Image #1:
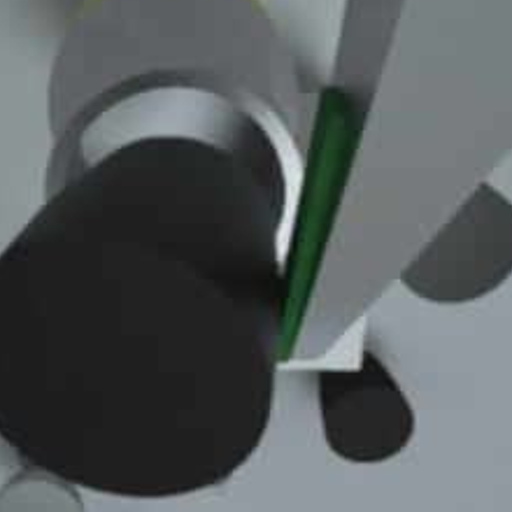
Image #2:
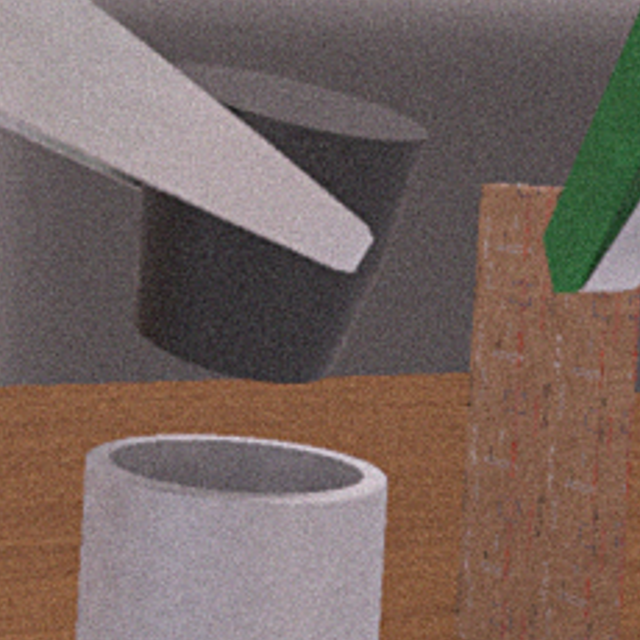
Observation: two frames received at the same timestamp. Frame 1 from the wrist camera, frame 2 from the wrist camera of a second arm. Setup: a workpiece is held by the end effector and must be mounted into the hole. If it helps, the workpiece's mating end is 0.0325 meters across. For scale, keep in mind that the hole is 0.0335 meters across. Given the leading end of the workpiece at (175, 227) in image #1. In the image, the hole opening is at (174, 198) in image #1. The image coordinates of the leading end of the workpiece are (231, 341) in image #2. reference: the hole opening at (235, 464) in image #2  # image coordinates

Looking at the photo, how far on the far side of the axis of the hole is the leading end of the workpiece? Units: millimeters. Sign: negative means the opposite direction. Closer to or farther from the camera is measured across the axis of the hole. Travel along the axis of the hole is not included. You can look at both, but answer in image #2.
-0.2

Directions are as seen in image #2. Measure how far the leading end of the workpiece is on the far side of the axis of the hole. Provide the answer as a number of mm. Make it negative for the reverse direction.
-0.2

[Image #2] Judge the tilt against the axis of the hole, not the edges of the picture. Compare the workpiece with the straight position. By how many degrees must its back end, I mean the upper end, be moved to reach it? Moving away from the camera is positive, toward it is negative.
+11°

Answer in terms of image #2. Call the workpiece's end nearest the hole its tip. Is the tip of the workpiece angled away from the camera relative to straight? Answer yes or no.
yes

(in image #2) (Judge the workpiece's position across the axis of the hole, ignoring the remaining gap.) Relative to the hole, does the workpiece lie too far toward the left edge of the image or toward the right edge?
It lies too far toward the left edge.

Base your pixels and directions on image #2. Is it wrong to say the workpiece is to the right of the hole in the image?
Yes

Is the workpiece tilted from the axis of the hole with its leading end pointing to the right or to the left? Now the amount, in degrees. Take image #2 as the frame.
11 degrees left

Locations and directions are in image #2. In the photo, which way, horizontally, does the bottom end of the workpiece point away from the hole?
Left
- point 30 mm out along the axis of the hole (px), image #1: (176, 279)
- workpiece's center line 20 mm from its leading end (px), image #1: (139, 310)
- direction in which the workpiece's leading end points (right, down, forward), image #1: [0.25, -0.54, 0.81]
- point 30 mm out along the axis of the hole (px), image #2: (248, 237)
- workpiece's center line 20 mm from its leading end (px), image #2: (268, 198)
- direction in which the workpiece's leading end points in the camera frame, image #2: [-0.22, 0.95, 0.23]
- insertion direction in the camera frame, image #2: [-0.05, 1.00, 0.02]
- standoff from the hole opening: 16.2 mm
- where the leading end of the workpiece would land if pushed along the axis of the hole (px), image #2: (224, 463)
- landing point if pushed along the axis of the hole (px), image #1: (174, 189)
